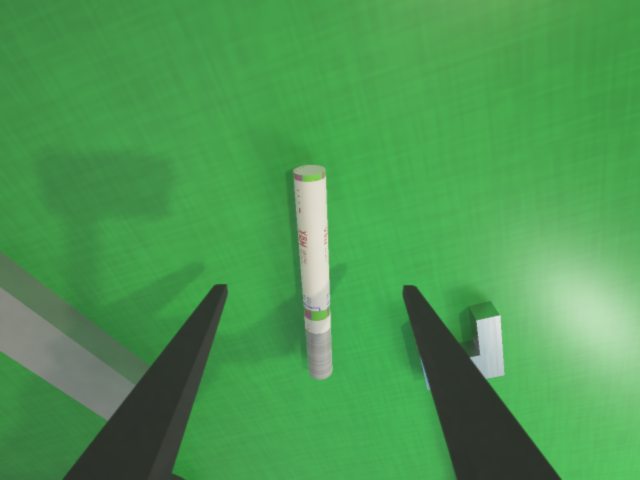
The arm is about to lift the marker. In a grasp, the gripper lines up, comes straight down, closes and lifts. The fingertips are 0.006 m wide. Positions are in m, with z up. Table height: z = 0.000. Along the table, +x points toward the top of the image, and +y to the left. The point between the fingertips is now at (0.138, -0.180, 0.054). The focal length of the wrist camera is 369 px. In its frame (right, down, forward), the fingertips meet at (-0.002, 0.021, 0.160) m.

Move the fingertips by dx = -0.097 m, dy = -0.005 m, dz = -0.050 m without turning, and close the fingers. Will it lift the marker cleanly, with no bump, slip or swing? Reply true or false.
true

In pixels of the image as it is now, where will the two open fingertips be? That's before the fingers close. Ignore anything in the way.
(267, 360) and (379, 361)
